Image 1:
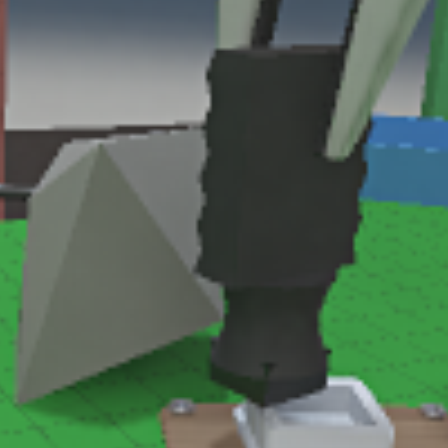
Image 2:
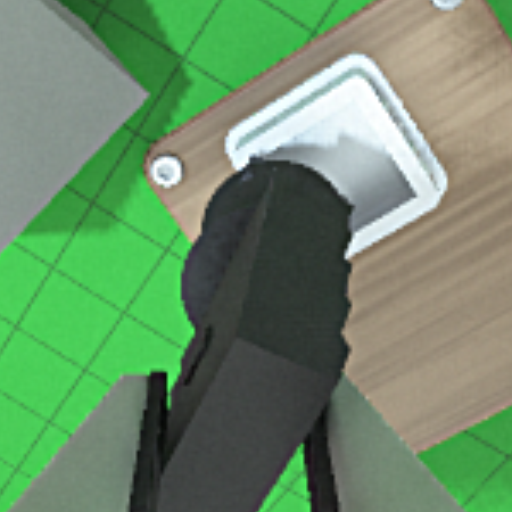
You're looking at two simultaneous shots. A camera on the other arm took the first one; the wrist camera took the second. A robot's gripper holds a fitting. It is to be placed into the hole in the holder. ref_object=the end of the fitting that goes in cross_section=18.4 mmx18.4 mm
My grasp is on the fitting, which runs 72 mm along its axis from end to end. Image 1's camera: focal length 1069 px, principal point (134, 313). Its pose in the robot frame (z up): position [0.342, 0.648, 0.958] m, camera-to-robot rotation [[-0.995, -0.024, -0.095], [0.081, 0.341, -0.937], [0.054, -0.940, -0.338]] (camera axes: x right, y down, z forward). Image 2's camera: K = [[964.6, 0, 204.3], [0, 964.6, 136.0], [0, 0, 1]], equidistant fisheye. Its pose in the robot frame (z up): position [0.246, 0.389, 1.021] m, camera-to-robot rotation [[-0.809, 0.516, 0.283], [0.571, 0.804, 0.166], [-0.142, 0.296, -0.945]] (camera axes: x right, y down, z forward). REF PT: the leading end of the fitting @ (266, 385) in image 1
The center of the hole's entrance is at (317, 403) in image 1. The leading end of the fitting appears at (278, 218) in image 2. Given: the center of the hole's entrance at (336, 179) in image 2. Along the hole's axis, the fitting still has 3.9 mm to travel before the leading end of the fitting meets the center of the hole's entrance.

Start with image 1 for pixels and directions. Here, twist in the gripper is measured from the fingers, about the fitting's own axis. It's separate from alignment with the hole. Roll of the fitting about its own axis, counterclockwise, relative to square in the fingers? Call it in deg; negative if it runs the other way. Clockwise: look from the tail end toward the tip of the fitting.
-25
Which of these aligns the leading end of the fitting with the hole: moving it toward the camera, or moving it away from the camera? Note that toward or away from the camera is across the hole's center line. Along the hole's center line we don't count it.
away
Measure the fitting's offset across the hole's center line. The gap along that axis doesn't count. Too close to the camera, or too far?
Too close.
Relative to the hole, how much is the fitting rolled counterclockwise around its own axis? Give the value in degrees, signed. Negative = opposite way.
+31
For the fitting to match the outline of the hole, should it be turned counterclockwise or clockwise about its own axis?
clockwise
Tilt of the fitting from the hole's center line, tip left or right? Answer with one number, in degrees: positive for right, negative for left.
+1
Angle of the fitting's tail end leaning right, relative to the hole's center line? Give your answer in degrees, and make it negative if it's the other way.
-1
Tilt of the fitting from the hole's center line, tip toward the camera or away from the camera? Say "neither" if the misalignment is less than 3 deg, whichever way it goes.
neither
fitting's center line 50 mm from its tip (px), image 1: (286, 161)
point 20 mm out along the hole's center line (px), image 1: (327, 318)
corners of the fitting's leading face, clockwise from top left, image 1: (210, 380), (268, 364), (323, 391), (264, 408)
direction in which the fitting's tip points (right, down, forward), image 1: [-0.04, 0.94, 0.34]
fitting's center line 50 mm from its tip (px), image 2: (245, 367)
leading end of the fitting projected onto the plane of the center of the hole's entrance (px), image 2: (279, 210)
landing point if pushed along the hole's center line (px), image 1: (264, 401)
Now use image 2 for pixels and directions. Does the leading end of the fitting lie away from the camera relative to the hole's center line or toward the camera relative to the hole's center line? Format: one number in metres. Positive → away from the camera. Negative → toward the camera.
+0.0071
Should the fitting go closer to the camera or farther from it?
Closer
